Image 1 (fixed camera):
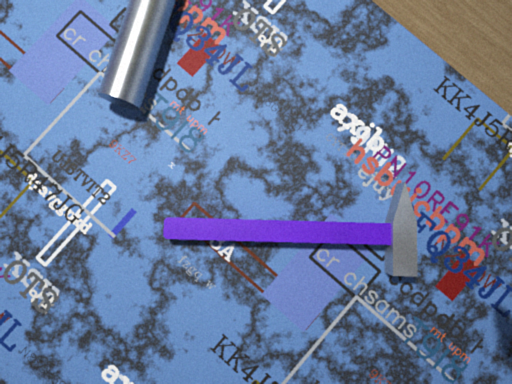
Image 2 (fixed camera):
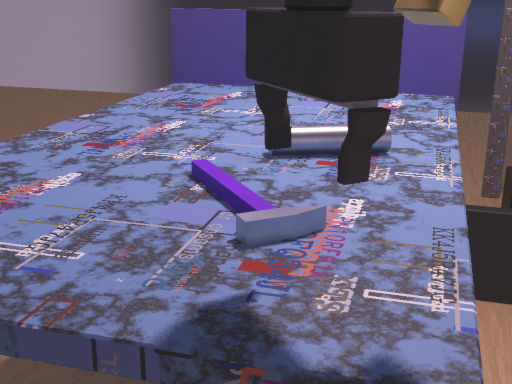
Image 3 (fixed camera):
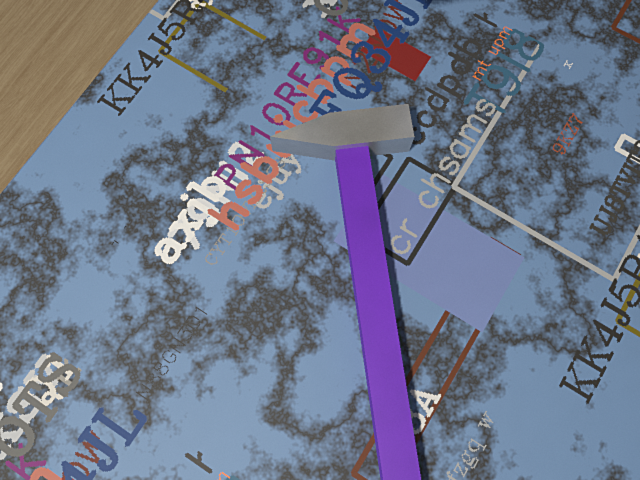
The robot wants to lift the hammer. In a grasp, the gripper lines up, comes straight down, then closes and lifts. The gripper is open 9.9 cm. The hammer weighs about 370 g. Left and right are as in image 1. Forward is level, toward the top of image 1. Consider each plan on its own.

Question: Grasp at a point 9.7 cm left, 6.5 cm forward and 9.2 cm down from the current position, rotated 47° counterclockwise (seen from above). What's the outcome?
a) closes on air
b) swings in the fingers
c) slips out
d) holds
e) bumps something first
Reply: e

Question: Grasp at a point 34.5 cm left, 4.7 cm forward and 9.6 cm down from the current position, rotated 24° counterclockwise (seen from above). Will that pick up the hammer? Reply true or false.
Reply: false

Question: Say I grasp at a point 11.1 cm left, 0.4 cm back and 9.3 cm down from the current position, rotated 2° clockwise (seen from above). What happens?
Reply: It's held firmly, and lifts cleanly.

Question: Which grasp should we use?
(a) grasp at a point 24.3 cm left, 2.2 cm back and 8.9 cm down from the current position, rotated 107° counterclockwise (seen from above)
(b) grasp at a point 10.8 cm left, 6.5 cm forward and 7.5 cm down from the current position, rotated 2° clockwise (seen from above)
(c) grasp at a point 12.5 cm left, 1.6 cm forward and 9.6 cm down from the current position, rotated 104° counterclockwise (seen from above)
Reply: (c)
